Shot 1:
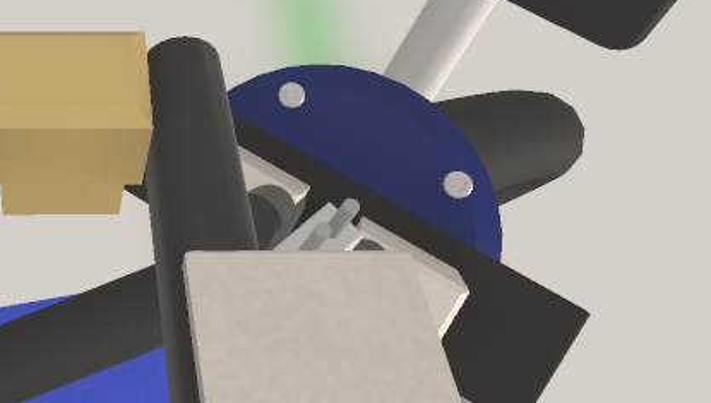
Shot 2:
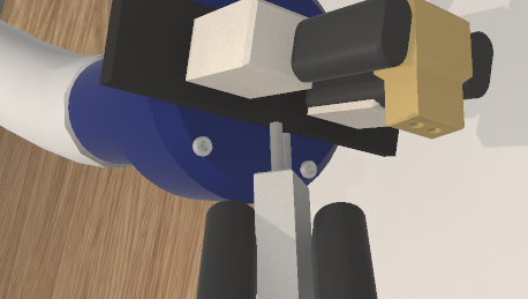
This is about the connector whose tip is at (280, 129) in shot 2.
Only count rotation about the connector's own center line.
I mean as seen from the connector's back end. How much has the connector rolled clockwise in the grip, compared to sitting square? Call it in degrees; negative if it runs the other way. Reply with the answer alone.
-17

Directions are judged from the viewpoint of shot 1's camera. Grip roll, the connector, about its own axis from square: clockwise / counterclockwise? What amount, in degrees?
17° clockwise

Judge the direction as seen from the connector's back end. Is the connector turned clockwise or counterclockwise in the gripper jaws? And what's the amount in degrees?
17° counterclockwise

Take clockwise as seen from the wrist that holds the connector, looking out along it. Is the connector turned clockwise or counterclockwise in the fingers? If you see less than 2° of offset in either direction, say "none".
Counterclockwise
